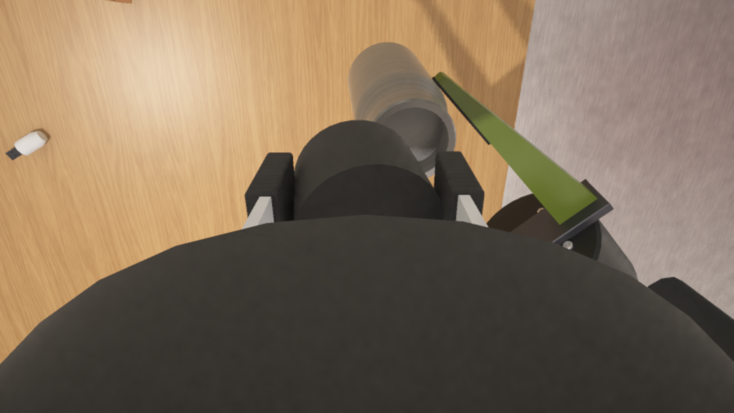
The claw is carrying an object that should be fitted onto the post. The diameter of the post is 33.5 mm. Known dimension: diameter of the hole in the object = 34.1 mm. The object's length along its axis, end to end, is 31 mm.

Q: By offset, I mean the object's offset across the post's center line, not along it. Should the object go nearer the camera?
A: No
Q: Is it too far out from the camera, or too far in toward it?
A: Too far in toward the camera, 8.5 mm.
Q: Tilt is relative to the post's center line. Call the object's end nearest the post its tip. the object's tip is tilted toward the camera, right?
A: no
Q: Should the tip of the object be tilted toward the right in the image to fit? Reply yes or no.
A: yes
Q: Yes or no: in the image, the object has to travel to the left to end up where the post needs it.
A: No
